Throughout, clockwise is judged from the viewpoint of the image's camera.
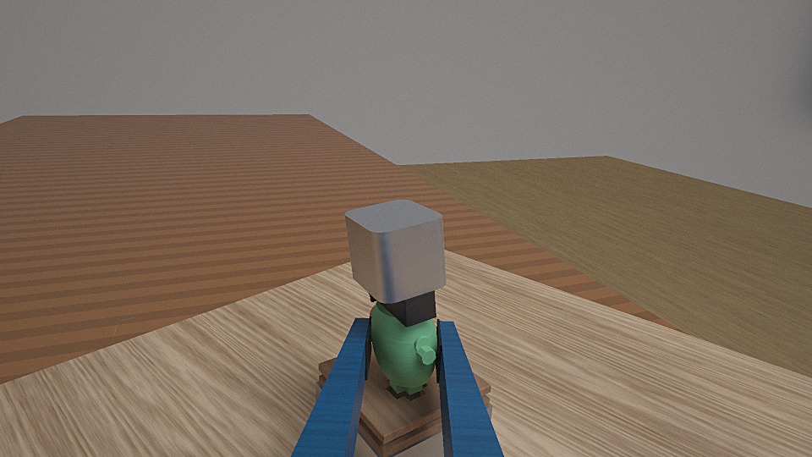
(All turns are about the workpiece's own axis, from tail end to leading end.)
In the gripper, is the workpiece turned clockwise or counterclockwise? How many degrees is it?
counterclockwise, 29°

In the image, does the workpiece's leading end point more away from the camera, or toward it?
away
